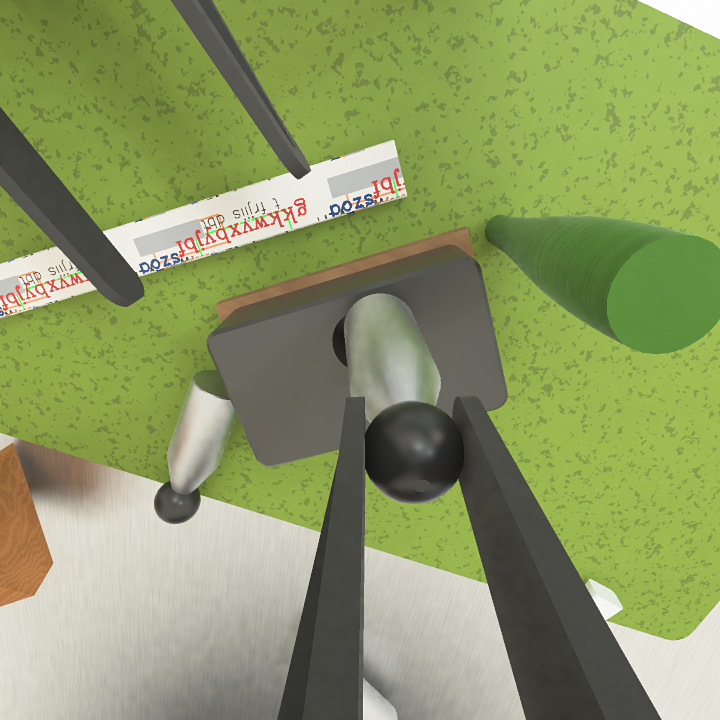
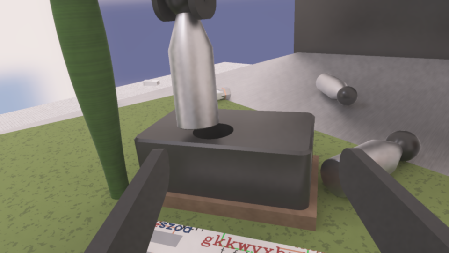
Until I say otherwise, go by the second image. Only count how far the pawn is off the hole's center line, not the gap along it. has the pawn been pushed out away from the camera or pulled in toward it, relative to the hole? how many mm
pulled in toward the camera, 2.8 mm
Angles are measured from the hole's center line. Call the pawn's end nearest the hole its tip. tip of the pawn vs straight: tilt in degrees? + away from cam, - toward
-8°
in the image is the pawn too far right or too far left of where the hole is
too far left
